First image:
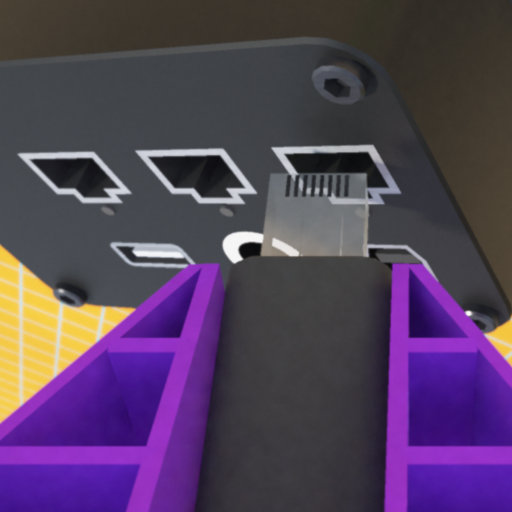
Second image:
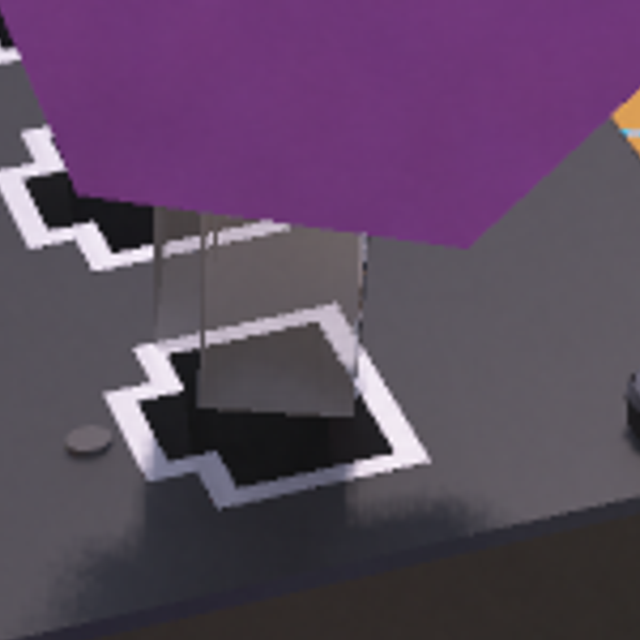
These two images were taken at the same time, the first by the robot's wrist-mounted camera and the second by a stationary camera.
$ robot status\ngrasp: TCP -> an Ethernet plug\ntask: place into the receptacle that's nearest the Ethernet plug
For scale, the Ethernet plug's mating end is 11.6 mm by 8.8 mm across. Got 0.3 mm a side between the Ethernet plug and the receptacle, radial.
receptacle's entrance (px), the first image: (336, 170)
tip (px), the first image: (320, 190)
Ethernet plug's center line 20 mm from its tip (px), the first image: (310, 324)
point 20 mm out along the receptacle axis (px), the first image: (284, 305)
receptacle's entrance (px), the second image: (278, 404)
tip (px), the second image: (285, 318)
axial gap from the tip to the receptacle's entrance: 3.8 mm
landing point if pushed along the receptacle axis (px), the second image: (292, 393)
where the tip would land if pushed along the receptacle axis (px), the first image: (330, 166)
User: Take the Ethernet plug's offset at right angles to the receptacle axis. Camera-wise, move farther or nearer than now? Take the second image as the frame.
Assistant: Nearer
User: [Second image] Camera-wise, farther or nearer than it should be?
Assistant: Farther
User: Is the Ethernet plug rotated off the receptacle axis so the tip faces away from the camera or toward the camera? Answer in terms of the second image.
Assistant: away
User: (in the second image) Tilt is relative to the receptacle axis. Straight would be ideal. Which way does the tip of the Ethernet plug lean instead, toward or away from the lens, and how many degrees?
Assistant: Away from the lens, 16°
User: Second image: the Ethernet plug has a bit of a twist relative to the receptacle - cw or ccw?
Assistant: cw
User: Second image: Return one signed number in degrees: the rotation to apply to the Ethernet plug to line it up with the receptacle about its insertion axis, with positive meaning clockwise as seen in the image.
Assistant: -20
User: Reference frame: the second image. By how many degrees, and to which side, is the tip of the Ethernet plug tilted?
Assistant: 5° to the left
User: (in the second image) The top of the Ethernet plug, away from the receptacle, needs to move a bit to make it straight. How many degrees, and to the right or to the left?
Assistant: 5° to the left
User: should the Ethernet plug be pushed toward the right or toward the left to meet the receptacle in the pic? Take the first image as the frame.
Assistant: toward the right
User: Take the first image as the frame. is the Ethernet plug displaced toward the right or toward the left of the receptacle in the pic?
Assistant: toward the left
